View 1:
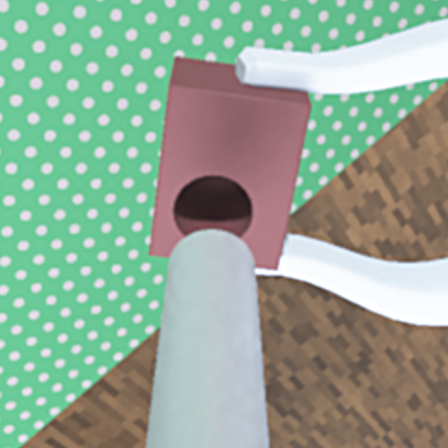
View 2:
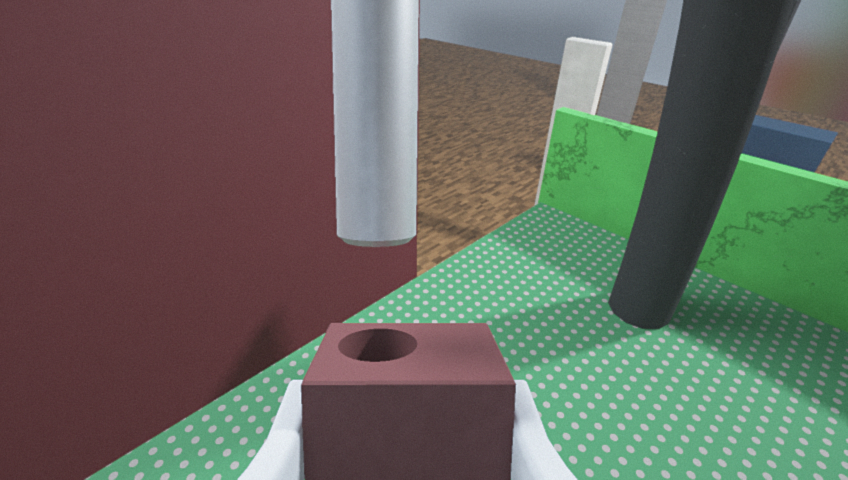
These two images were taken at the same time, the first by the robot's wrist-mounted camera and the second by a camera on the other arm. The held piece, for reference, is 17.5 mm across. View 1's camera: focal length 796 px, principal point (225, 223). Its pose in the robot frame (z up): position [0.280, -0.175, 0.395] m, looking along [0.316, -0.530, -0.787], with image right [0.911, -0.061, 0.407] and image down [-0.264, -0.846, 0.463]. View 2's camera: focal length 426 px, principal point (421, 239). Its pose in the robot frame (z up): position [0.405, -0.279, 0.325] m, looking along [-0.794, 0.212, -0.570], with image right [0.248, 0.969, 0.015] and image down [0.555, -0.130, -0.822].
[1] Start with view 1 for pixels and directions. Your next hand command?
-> It's lined up and straight, so slide it straight in.
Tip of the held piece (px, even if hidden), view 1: (211, 264)
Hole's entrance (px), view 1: (213, 212)
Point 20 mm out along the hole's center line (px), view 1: (211, 253)
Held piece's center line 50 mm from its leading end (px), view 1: (208, 431)
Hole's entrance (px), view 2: (378, 343)
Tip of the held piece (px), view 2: (376, 240)
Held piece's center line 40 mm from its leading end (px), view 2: (375, 51)
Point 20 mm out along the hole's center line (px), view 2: (377, 260)
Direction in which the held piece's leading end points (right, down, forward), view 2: [-0.01, 0.98, 0.18]
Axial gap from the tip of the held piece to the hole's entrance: 24.8 mm
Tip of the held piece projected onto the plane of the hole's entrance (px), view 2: (377, 343)
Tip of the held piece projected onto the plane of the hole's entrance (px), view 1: (213, 212)
